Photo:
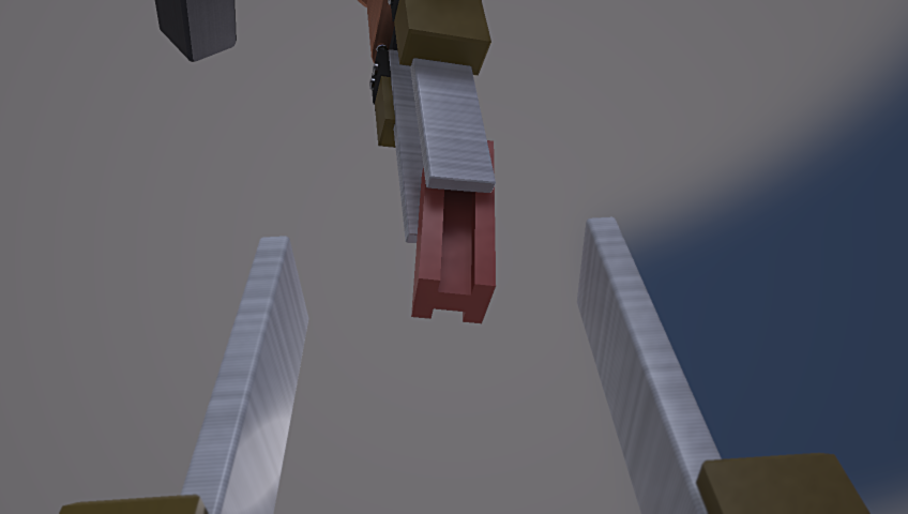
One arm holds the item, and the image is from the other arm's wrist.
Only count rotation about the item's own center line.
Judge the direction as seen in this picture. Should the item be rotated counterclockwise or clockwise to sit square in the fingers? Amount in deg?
clockwise, 7°

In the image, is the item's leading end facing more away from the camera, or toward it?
toward
